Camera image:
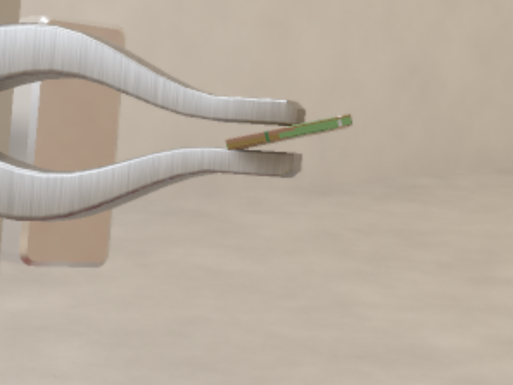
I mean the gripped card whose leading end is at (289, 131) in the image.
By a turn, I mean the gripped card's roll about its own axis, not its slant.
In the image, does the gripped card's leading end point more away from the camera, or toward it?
toward

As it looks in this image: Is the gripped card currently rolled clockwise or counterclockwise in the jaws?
counterclockwise
